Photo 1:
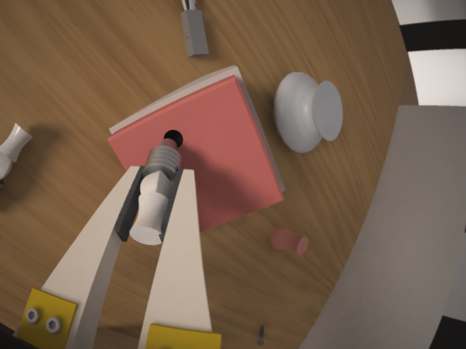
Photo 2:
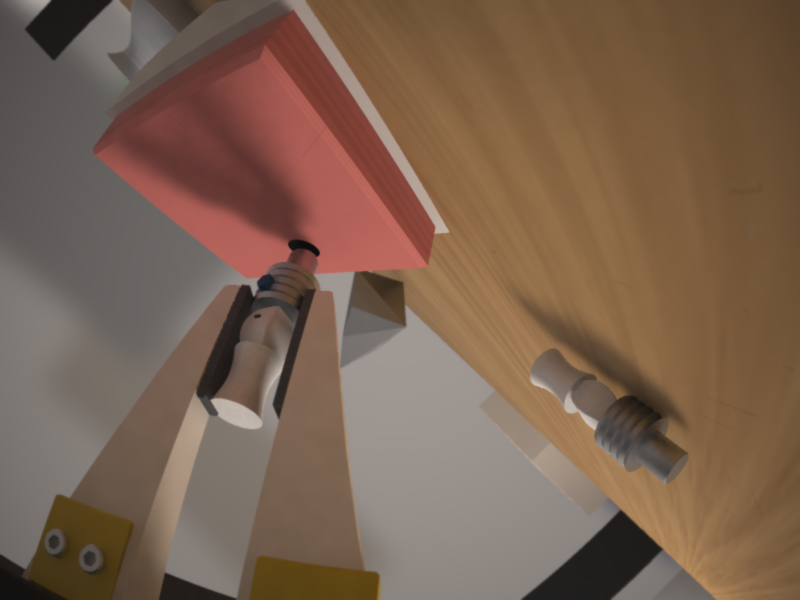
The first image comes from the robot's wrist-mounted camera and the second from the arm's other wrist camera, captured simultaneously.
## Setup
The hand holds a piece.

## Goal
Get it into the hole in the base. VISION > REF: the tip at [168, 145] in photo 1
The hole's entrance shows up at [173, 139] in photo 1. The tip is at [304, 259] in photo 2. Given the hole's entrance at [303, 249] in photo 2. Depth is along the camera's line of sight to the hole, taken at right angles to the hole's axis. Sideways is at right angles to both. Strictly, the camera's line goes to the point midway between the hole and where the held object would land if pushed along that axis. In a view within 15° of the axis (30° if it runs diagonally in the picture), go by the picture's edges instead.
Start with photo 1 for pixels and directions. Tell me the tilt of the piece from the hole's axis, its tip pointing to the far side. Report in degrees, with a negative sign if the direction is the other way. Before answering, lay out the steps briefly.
If it were straight, the piece would be seen about 22° from end-on
It's seen about 40° from end-on
Its rear end leans 40 - 22 = 18° to the far side, so its tip points to the near side
Answer: -18
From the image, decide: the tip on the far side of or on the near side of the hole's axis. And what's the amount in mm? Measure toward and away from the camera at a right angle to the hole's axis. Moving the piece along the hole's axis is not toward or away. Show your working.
Photo 1: tip at [168, 145], hole at [173, 139]
Photo 2: tip at [304, 259], hole at [303, 249]
Let g be the gap along the axis, d the offset away from photo 1's camera, and s the offset to the right in photo 1
s ≈ -0.8 mm
In photo 1 it looks 3.1 mm out along the axis: 0.35 g + 0.94 d + 0.01 s = 3.1
In photo 2 it looks 2.5 mm out along the axis: 0.89 g - 0.46 d - 0.04 s = 2.5
Solving: g = 3.8 mm, d = 1.9 mm
Answer: far side, 1.9 mm
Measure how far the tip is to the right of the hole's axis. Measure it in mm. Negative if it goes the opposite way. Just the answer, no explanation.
-0.8
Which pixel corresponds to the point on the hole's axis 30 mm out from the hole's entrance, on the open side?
[160, 168]
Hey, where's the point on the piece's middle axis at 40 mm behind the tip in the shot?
[149, 225]
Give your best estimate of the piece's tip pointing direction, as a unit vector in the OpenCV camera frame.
[-0.01, -0.70, 0.72]
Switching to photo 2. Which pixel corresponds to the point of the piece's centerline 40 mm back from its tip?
[242, 396]
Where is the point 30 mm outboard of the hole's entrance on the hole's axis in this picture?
[266, 358]
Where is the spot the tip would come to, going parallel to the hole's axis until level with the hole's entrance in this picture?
[308, 247]
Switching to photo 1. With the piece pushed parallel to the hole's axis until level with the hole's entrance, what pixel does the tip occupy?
[169, 142]
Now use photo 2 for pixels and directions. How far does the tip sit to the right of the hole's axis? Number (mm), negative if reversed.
+1.0
